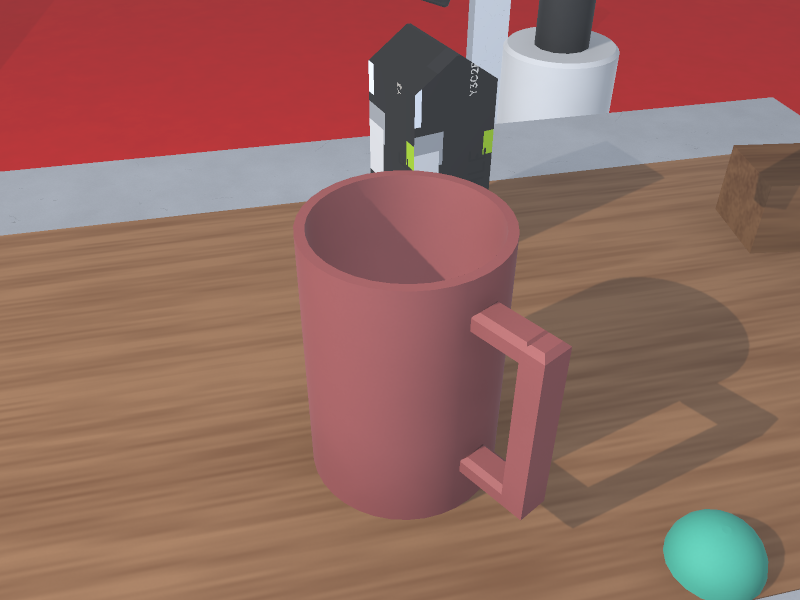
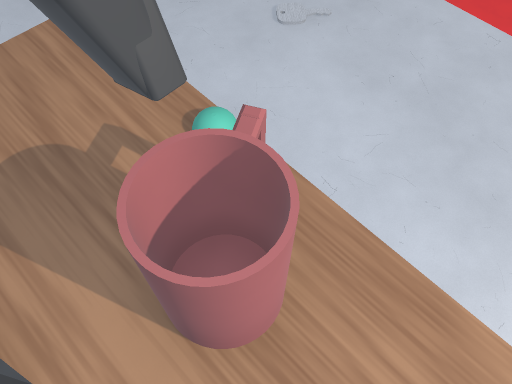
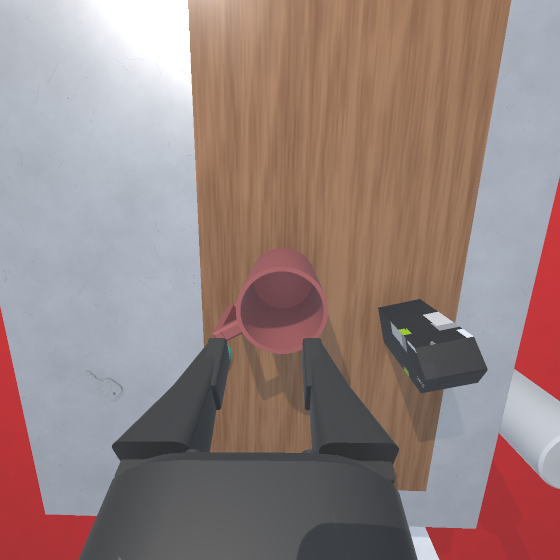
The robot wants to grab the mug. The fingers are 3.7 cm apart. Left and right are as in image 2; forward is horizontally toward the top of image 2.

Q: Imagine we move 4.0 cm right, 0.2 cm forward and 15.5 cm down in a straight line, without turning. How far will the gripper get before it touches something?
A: About 8.6 cm
